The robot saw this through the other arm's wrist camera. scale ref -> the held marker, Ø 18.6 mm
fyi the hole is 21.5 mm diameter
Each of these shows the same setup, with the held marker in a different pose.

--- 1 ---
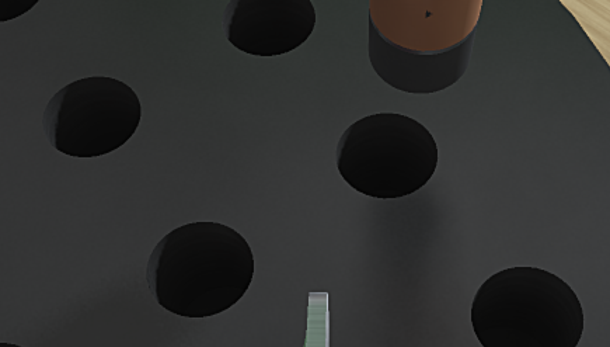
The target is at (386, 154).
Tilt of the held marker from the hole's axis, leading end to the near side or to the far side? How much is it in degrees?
5° to the far side
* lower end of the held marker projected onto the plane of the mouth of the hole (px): (413, 142)
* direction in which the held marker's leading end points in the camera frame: [0.01, 0.31, 0.95]
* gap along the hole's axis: 27.0 mm

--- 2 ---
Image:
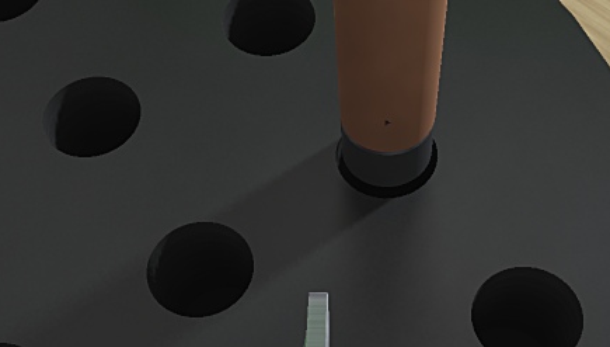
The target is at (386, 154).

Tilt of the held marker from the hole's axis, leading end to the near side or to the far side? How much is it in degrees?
0°
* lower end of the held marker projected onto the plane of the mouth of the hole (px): (386, 154)
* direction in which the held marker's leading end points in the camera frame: [0.03, 0.39, 0.92]
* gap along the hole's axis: 1.1 mm

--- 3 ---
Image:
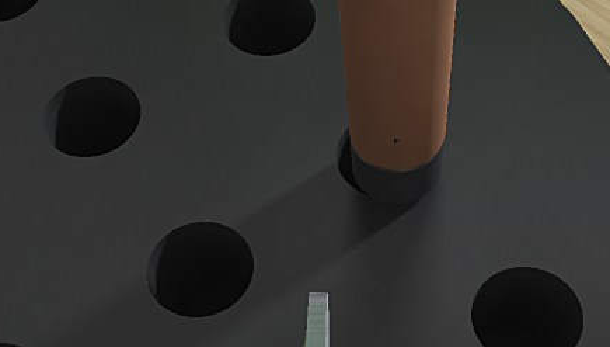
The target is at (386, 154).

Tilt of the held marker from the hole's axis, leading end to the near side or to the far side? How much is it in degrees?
0°
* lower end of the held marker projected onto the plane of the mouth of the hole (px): (397, 169)
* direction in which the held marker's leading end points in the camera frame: [0.05, 0.39, 0.92]
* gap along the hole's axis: 0.8 mm

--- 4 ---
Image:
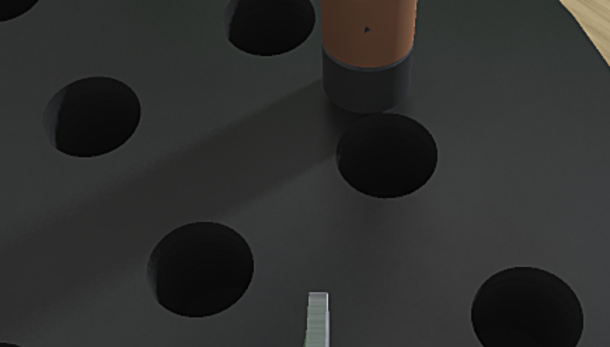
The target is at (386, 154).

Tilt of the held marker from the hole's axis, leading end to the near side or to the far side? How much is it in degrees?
9° to the near side
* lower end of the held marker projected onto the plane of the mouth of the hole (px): (366, 94)
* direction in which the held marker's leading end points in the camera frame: [-0.01, 0.52, 0.85]
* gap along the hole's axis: 2.6 mm

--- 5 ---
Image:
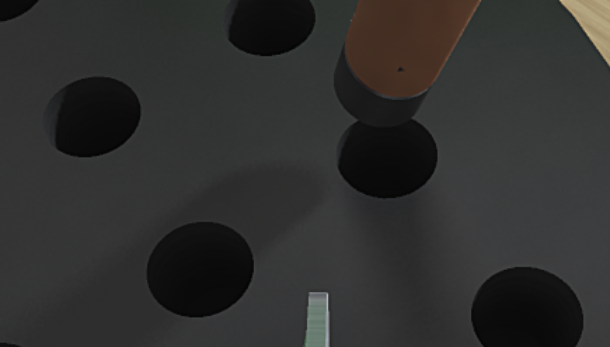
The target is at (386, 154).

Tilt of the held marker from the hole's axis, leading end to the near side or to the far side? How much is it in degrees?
9° to the far side
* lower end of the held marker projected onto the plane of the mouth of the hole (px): (377, 124)
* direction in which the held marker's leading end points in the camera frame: [-0.20, 0.23, 0.95]
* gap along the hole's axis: 12.2 mm

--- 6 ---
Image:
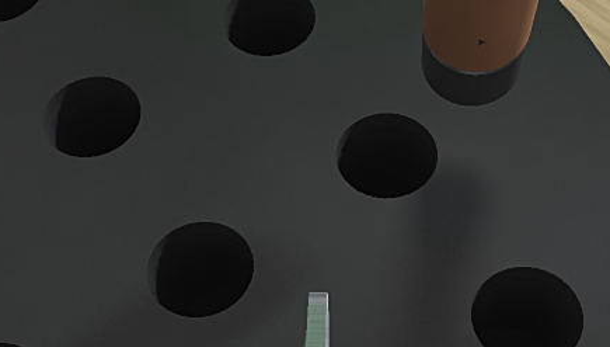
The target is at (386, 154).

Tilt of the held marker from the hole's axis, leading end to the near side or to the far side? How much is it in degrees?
10° to the far side
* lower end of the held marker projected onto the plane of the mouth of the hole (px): (459, 135)
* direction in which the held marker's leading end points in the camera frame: [0.06, 0.22, 0.97]
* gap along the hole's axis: 22.2 mm

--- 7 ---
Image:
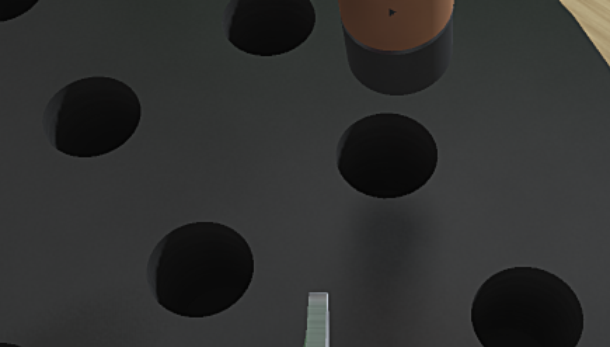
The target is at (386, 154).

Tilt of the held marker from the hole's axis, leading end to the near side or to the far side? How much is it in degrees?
4° to the far side
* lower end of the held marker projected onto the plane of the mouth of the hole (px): (395, 153)
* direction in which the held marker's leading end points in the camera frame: [0.10, 0.33, 0.94]
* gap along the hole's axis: 29.6 mm

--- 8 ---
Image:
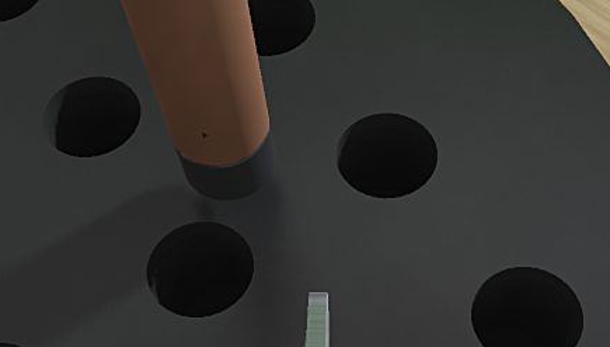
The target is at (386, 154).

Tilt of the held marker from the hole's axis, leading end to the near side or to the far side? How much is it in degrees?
0°
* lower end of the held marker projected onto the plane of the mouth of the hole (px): (235, 182)
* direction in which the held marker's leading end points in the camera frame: [0.03, 0.39, 0.92]
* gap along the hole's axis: 6.7 mm
